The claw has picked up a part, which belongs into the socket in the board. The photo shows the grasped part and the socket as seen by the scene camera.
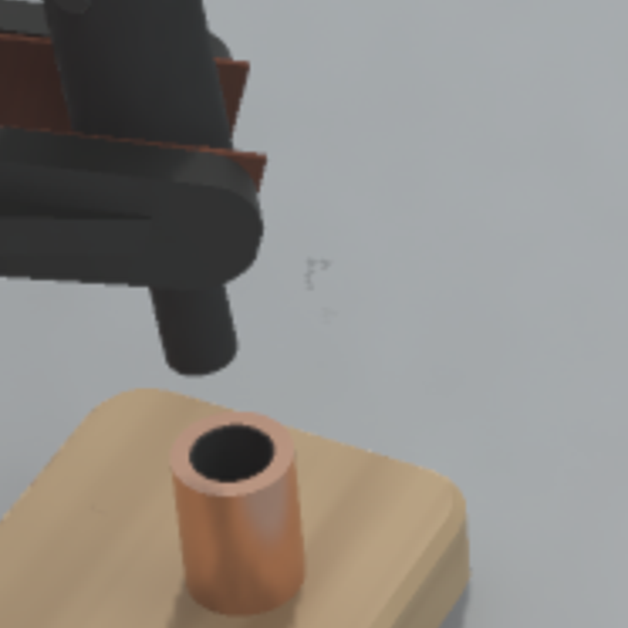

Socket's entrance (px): x=232, y=453
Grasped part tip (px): x=202, y=354
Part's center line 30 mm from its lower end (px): x=126, y=20
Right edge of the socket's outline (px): x=272, y=448
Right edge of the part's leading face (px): x=238, y=347
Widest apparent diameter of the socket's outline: 81 px
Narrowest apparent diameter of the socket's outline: 54 px
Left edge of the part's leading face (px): x=165, y=361
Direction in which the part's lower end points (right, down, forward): [0.09, 0.81, 0.58]

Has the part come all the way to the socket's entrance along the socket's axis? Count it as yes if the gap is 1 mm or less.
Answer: No
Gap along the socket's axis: 0.010 m
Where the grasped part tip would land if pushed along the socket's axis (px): x=214, y=455

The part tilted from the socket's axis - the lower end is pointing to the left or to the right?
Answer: Right

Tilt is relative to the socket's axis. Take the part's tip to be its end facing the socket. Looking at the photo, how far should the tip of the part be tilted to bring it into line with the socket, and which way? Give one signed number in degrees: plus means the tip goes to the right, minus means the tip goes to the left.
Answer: -5°

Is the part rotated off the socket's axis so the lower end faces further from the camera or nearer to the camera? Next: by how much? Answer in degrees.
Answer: Nearer, 4°

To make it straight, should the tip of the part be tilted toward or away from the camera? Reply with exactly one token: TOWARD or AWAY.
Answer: AWAY

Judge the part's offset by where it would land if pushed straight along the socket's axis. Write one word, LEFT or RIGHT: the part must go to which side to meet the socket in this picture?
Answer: RIGHT

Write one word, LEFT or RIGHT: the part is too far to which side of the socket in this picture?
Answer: LEFT
